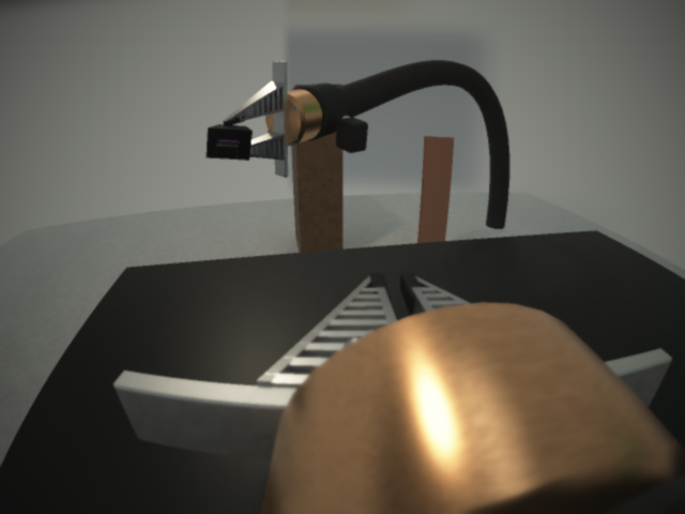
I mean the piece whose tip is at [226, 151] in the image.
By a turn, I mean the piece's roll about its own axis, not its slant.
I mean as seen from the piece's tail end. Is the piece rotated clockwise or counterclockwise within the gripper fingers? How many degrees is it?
Counterclockwise, 9°
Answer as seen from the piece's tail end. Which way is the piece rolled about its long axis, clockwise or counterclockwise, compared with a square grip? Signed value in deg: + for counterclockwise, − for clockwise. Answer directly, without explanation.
+9
